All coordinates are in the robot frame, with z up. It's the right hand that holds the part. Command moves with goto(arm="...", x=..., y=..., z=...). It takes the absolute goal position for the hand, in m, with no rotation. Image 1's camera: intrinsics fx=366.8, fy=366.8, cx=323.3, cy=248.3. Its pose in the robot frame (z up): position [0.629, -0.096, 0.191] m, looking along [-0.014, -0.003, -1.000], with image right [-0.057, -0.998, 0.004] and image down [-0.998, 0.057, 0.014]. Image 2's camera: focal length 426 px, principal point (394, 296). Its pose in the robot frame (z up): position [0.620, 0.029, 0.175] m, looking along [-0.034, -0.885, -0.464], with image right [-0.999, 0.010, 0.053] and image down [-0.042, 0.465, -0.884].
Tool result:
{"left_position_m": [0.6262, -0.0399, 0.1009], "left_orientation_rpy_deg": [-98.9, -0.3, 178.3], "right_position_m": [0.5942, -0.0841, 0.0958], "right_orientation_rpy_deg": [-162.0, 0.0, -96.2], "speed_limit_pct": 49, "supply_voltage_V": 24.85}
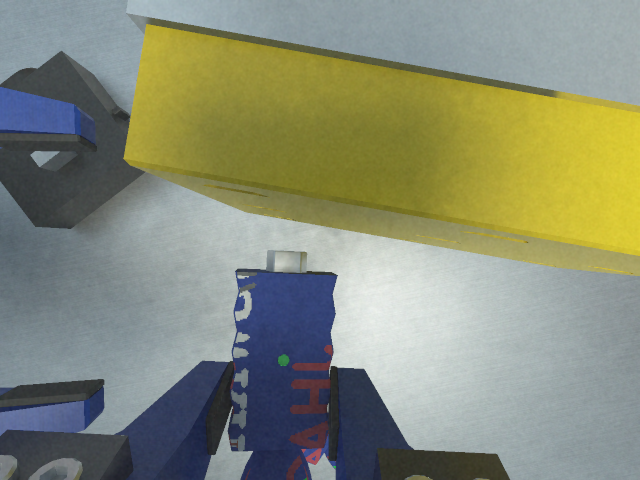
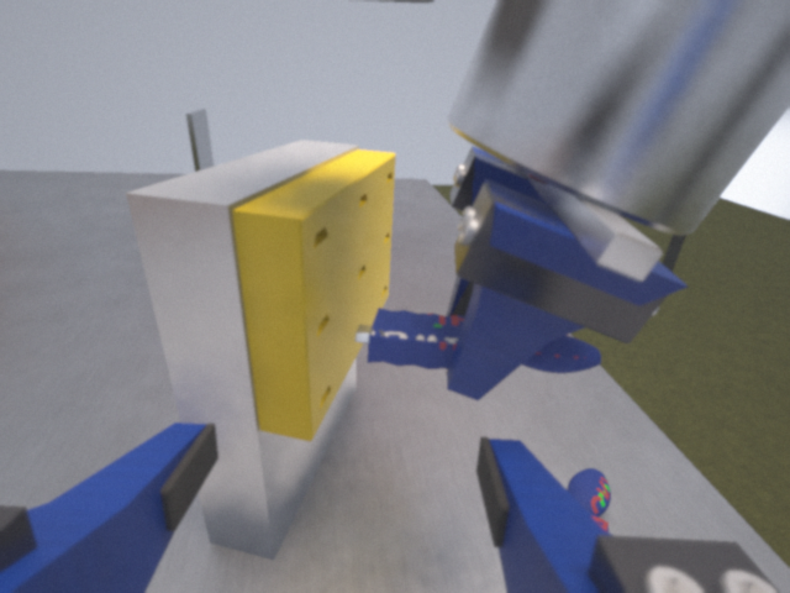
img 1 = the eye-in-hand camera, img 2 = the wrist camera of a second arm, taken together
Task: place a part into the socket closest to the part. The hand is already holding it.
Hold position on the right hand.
goto(arm="right", x=0.5942, y=-0.0841, z=0.0958)
